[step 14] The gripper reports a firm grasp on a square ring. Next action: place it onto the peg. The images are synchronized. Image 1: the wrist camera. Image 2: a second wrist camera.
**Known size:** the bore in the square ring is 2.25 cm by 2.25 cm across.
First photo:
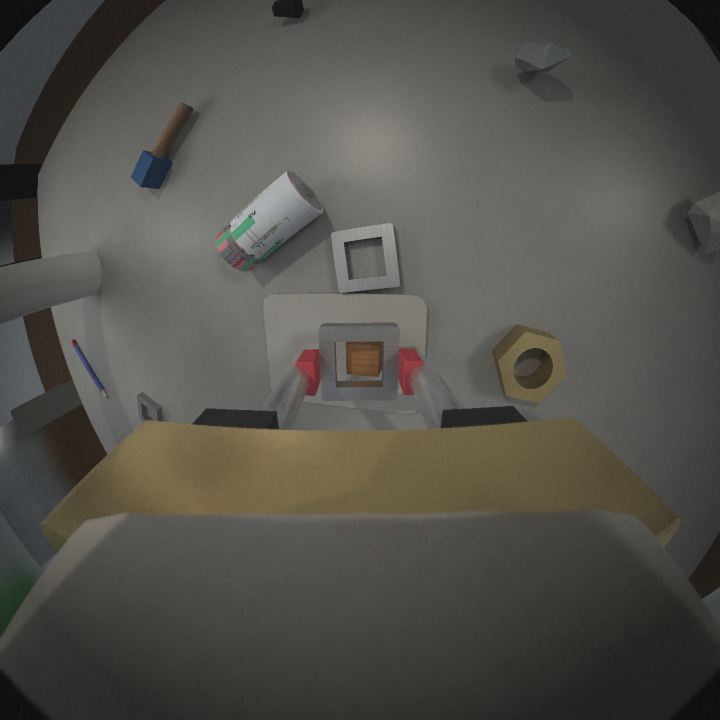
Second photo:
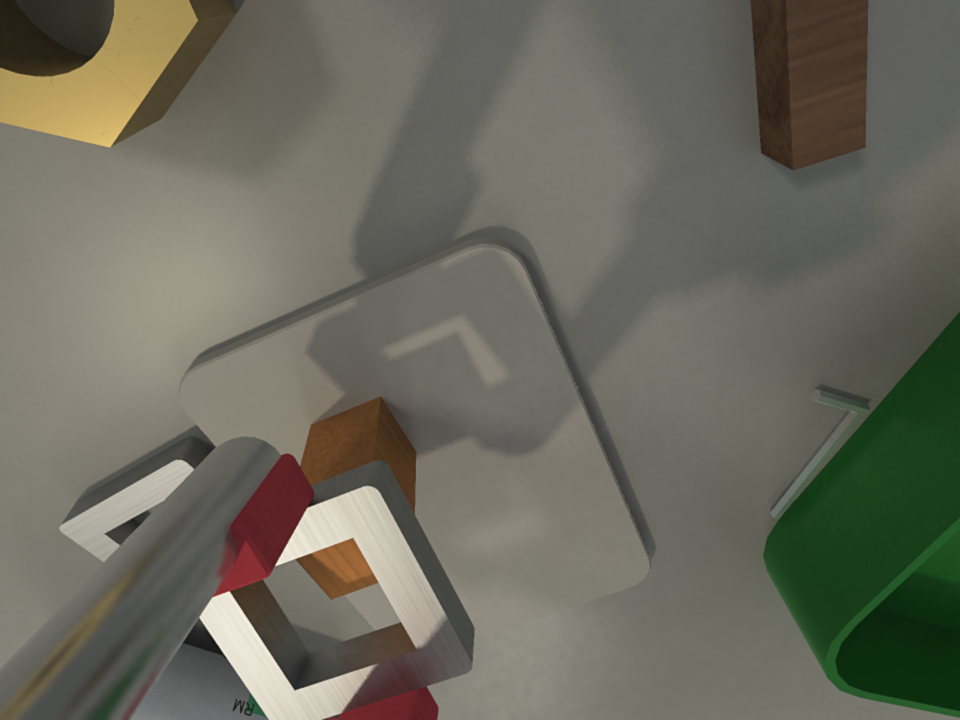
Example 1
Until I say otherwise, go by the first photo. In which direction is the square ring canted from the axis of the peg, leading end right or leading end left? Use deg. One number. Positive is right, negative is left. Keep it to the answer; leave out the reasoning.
-15

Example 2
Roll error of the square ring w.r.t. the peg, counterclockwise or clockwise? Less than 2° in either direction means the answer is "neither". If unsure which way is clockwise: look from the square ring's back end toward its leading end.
neither

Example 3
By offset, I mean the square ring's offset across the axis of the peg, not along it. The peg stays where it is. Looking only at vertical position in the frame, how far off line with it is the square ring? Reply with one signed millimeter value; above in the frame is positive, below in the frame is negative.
+2 mm

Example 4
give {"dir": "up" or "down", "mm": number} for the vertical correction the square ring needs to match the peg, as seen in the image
{"dir": "down", "mm": 2}
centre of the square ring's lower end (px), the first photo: (359, 359)
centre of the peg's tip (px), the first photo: (361, 360)
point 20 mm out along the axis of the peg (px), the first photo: (351, 374)
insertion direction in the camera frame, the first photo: [0.25, -0.32, 0.92]
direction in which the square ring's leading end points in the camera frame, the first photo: [0.00, -0.32, 0.95]
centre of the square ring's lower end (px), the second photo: (335, 583)
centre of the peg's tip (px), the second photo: (348, 556)
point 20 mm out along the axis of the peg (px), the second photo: (334, 662)
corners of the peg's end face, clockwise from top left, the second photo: (280, 542), (368, 509), (413, 570), (331, 599)
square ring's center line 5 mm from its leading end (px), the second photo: (328, 603)
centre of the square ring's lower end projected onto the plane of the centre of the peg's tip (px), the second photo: (339, 561)
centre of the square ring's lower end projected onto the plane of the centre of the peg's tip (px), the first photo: (361, 356)

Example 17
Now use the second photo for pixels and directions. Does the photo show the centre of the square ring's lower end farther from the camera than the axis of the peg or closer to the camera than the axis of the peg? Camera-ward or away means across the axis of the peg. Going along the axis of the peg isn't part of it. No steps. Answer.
farther
